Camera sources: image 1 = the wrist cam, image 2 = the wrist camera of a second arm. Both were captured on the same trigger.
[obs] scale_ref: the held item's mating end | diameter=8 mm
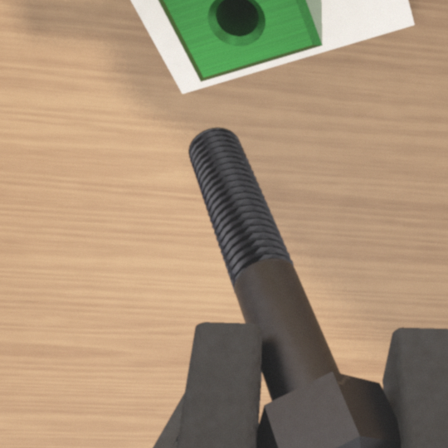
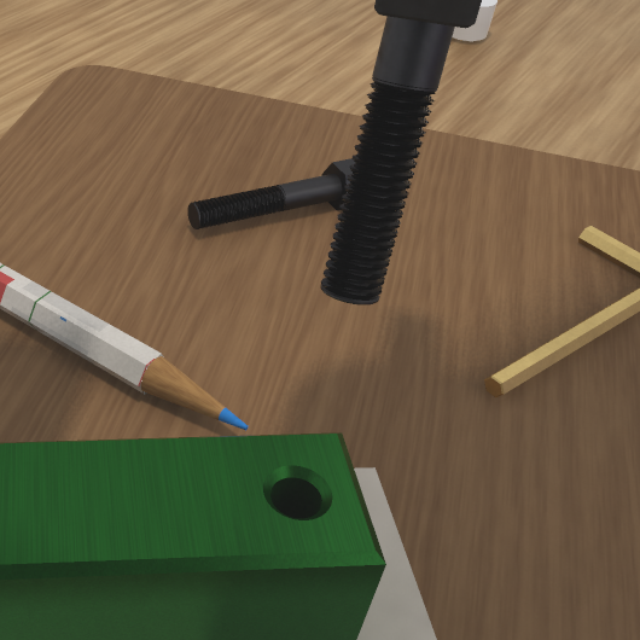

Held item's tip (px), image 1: (214, 148)
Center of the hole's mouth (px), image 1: (236, 20)
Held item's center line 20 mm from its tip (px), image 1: (249, 240)
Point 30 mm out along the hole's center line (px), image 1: (220, 106)
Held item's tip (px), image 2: (349, 294)
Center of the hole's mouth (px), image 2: (297, 492)
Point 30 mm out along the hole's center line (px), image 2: (333, 356)
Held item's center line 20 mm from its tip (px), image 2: (388, 143)
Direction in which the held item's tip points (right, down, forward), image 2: [-0.14, 0.91, 0.39]
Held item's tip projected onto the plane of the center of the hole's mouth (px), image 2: (297, 491)
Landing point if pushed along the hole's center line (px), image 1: (237, 20)

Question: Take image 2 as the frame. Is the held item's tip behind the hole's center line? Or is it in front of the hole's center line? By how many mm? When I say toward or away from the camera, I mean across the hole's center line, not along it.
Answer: Behind, 0.1 mm

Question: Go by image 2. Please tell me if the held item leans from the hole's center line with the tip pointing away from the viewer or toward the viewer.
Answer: Toward

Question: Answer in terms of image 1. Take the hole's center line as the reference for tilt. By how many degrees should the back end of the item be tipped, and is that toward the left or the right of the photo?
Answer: 19°, toward the left.

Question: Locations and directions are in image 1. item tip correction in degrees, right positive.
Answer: 19
